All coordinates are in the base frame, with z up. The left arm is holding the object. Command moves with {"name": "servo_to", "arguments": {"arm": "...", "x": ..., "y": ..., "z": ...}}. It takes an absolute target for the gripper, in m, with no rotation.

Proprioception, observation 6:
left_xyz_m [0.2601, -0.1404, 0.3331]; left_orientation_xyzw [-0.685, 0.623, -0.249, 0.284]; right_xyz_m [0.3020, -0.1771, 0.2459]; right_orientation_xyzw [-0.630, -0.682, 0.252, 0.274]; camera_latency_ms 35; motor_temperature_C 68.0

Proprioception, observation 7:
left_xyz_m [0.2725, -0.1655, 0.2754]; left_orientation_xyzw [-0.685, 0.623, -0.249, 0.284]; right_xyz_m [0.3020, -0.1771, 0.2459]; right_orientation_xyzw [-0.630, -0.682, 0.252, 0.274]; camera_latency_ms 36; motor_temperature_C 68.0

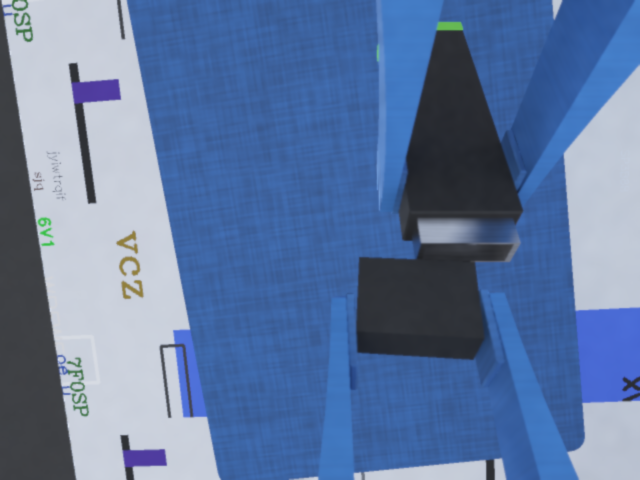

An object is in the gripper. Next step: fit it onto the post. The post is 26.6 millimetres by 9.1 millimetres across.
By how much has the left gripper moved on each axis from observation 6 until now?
[0.0124, -0.0251, -0.0577]

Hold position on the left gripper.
{"name": "servo_to", "arguments": {"arm": "left", "x": 0.2725, "y": -0.1655, "z": 0.2754}}
